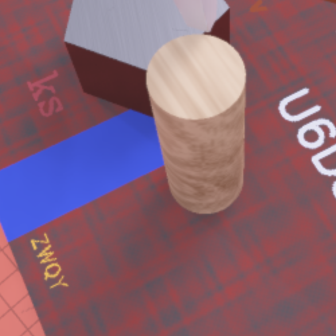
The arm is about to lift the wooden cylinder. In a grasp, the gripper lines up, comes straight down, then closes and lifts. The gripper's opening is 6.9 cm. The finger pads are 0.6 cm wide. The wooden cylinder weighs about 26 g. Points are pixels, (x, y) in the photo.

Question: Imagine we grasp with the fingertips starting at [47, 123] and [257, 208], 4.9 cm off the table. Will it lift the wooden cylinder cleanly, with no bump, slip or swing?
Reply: No
